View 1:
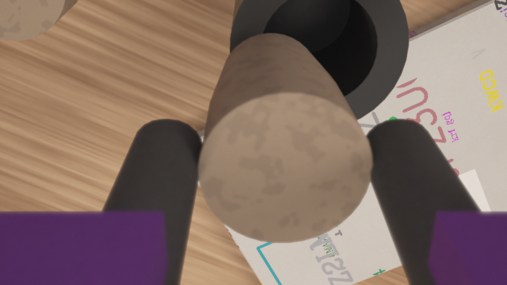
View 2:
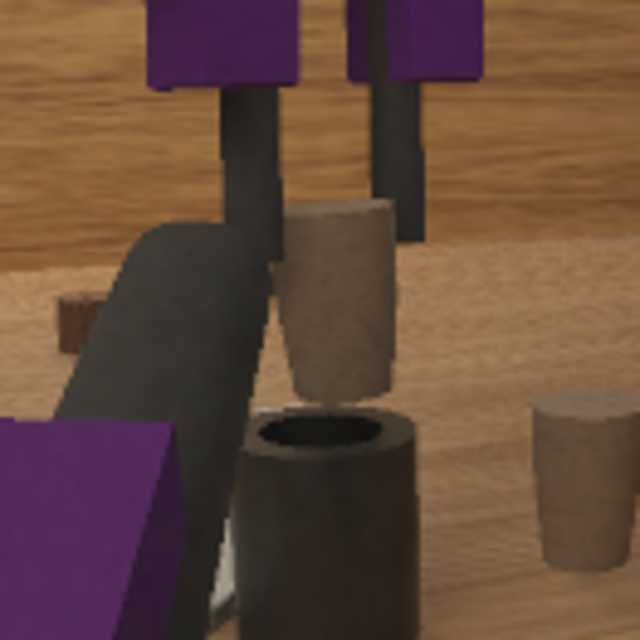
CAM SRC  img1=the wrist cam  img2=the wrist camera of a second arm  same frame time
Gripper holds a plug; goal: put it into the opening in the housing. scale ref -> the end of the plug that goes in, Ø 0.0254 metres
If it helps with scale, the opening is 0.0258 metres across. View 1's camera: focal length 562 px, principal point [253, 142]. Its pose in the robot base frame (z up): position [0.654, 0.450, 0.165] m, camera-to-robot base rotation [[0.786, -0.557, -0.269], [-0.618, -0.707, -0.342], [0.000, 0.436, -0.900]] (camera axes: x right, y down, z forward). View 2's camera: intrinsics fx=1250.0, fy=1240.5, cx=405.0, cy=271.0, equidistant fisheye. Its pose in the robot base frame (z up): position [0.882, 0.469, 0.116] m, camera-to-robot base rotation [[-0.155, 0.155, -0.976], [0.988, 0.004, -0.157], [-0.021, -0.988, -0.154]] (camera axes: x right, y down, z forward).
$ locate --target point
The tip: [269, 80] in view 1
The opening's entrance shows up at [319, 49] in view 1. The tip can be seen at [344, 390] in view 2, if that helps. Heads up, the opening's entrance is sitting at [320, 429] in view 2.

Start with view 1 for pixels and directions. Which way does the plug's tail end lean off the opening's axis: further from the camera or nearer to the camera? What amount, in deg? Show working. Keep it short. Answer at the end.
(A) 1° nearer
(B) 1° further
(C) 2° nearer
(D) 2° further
Tip at [269, 80]
30 mm back along its center line: [280, 145]
If it were straight, that would be at [274, 139]
The difference has a component of 6.7 px further from the camera
At about 5.34 px/mm, that's 6.7 / 5.34 = 1.3 mm
Its tail end leans asin(1.3 / 30) = 2° that way, so its tip points nearer to the camera
Answer: D
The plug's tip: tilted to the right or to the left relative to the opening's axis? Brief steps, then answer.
Tip at [269, 80]
30 mm back along its center line: [280, 145]
If it were straight, that would be at [274, 139]
The difference has a component of 5.1 px to the right
At about 5.93 px/mm, that's 5.1 / 5.93 = 0.9 mm
Its tail end leans asin(0.9 / 30) = 2° that way, so its tip points to the left
Answer: left
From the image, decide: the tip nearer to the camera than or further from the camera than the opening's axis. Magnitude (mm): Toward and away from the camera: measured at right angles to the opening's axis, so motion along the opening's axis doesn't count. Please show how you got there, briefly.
View 1: tip at [269, 80], opening at [319, 49]
View 2: tip at [344, 390], opening at [320, 429]
Let g be the gap along the axis, d the offset away from view 1's camera, and s the offset to the right in view 1
s ≈ -11.9 mm
In view 1 it looks 2.4 mm out along the axis: 0.3 g + 0.94 d + 0.15 s = 2.4
In view 2 it looks 8.2 mm out along the axis: 0.96 g + 0.17 d - 0.22 s = 8.2
Solving: g = 5.3 mm, d = 2.8 mm
Answer: further, 2.8 mm
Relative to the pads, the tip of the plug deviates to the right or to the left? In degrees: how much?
left, 2°
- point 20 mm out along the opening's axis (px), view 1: [330, 79]
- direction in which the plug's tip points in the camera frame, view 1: [-0.04, -0.47, 0.88]
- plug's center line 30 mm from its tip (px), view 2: [332, 251]
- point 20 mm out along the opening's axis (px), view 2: [317, 334]
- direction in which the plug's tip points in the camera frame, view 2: [0.07, 0.99, 0.15]
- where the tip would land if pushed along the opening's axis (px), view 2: [345, 414]
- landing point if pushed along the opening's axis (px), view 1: [269, 72]
